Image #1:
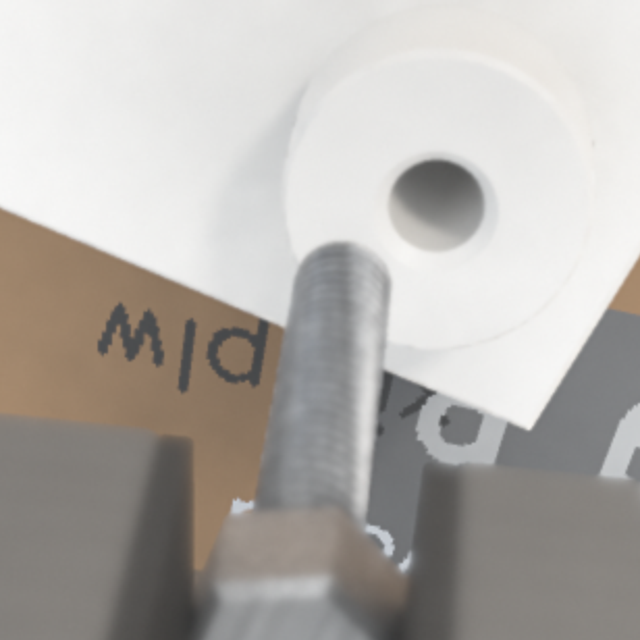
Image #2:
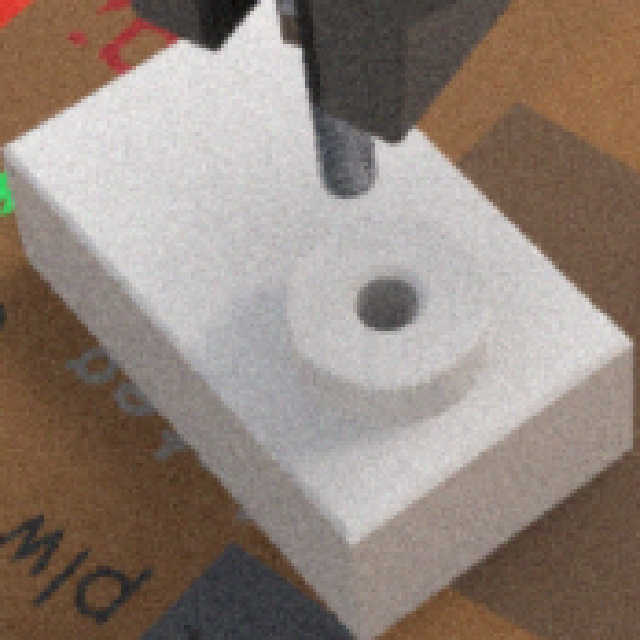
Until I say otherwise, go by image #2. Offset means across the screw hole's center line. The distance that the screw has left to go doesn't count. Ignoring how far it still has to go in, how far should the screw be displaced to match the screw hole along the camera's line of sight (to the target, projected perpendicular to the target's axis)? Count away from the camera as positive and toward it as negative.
-5.2 mm

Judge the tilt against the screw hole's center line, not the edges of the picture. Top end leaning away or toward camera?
toward

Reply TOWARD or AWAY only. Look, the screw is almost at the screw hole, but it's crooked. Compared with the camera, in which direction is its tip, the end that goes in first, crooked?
AWAY

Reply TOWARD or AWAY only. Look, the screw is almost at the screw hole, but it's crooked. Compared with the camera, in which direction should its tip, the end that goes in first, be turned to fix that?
TOWARD

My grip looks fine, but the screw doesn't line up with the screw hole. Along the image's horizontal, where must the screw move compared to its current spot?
To the right of it.

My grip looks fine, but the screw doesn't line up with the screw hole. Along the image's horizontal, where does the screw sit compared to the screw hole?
To the left of it.

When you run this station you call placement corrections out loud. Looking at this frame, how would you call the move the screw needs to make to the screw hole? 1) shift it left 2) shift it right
2
